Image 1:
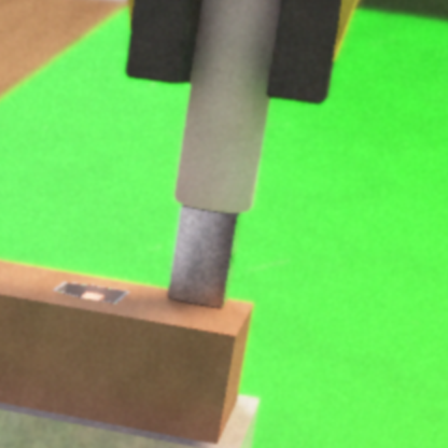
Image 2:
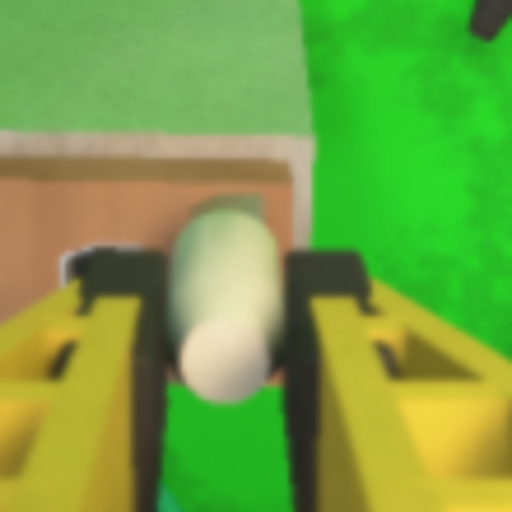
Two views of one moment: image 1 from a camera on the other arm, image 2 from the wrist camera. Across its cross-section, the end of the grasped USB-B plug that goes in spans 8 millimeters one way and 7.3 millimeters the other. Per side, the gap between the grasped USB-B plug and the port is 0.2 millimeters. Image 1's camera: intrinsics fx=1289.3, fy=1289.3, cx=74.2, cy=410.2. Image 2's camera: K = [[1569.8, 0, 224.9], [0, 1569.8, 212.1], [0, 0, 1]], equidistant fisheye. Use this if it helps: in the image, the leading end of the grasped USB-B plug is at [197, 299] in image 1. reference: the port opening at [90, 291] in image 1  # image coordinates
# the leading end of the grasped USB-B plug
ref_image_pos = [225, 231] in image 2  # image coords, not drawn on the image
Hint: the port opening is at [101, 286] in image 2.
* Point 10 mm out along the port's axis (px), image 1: [101, 212]
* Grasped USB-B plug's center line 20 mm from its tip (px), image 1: [222, 141]
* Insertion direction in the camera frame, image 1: [-0.13, 0.95, 0.28]
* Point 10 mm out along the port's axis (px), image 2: [93, 314]
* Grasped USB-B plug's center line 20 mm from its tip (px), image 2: [225, 284]
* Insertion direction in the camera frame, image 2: [0.00, -0.23, 0.97]
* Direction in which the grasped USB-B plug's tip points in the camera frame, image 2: [0.00, -0.23, 0.97]
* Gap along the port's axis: 0 mm
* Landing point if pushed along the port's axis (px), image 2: [225, 231]
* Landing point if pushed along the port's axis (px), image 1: [197, 300]

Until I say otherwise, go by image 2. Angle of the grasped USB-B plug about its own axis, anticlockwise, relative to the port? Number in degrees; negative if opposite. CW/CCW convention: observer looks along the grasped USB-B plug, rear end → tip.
+1

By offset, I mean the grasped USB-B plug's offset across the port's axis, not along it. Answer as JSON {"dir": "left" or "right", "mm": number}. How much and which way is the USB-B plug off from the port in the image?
{"dir": "right", "mm": 13}

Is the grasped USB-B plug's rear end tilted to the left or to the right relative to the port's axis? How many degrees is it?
0 degrees

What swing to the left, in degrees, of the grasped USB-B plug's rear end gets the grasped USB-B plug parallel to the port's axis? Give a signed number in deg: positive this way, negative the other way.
0

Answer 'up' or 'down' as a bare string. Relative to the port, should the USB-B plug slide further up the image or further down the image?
down

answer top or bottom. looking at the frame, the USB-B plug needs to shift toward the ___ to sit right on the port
bottom
